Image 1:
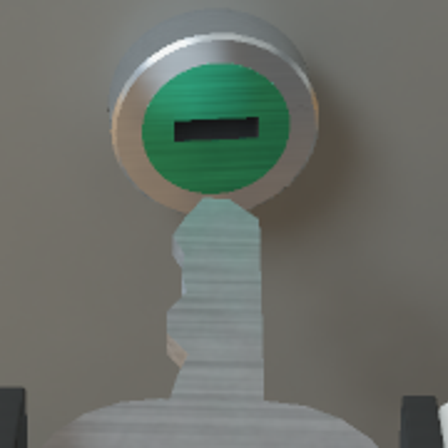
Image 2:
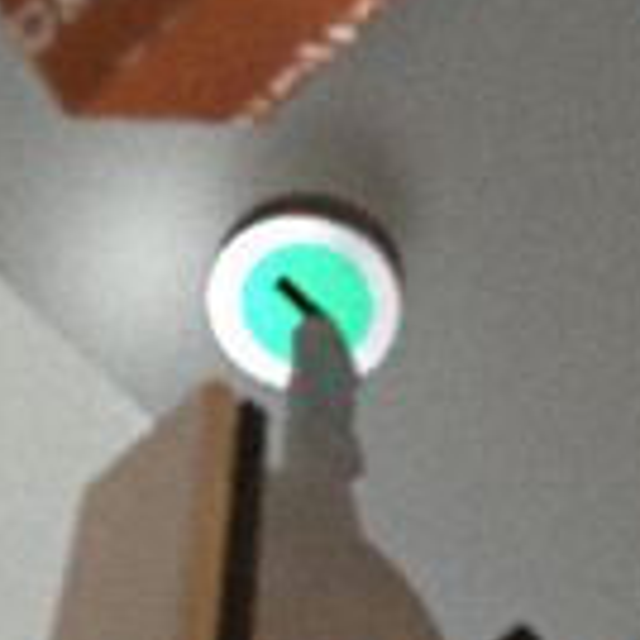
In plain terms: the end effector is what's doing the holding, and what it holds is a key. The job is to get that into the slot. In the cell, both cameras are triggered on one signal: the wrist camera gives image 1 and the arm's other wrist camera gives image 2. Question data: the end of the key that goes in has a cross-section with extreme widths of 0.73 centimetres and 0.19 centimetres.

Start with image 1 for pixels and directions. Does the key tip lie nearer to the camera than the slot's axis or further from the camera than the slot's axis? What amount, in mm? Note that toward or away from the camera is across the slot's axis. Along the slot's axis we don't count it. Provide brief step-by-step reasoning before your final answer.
Image 1: tip at [215, 208], slot at [216, 129]
Image 2: tip at [327, 328], slot at [304, 305]
Let g be the gap along the axis, d the offset away from image 1's camera, and s the offset to the right in image 1
s ≈ -1.4 mm
In image 1 it looks 6.4 mm out along the axis: 0.53 g + 0.85 d + 0.01 s = 6.4
In image 2 it looks 1.6 mm out along the axis: 0.49 g - 0.81 d - 0.34 s = 1.6
Solving: g = 7.3 mm, d = 3.0 mm
Final answer: 3.0 mm further
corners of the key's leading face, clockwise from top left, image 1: [203, 198], [228, 198], [228, 217], [202, 217]
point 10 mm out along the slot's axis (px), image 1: [229, 192]
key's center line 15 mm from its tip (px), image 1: [214, 319]
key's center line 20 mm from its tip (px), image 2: [325, 474]
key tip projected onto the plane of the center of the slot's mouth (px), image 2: [334, 289]
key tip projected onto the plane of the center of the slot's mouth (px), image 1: [206, 161]
